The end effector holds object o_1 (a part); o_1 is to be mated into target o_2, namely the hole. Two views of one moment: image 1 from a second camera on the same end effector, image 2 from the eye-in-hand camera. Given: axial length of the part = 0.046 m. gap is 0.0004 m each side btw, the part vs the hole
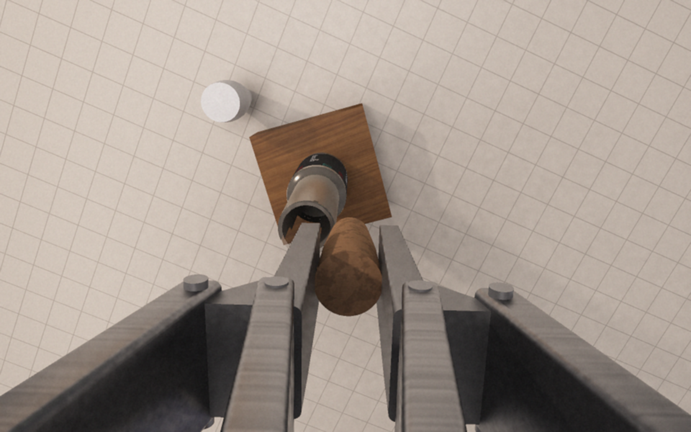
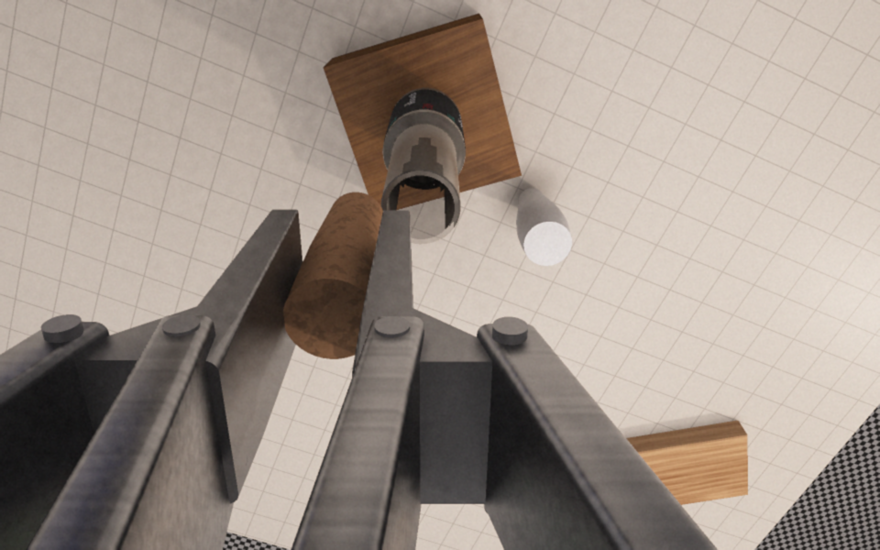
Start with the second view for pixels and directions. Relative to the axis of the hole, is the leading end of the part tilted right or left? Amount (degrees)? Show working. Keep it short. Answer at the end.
Leading end at (357, 217)
30 mm back along its center line: (341, 277)
If it were straight, that would be at (340, 271)
The difference has a component of 1.7 px right
At about 5.04 px/mm, that's 1.7 / 5.04 = 0.3 mm
Its tail end leans asin(0.3 / 30) = 1° that way, so its leading end points left
So: left, 1°
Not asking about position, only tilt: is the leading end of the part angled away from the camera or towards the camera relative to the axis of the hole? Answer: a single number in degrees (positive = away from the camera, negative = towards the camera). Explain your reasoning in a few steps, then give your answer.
If it were straight, the part would be seen about 22° from end-on
It's seen about 25° from end-on
Its tail end leans 25 - 22 = 3° away from the camera, so its leading end points towards the camera
So: -3
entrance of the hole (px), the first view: (306, 228)
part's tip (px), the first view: (349, 236)
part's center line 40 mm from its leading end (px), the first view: (348, 276)
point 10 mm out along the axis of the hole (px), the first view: (303, 237)
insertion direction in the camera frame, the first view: [0.01, -0.25, 0.97]
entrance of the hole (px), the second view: (420, 208)
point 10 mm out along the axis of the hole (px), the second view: (419, 222)
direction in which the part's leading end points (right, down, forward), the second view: [-0.01, -0.47, 0.88]
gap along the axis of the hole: 6.7 mm
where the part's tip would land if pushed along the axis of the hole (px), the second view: (360, 207)
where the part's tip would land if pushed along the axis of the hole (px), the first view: (350, 230)
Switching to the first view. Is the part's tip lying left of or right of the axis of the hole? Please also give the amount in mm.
right, 15.0 mm
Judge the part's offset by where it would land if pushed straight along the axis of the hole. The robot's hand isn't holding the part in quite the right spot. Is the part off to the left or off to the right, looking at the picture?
It's off to the right.
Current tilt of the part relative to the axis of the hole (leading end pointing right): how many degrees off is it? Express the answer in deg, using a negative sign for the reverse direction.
1
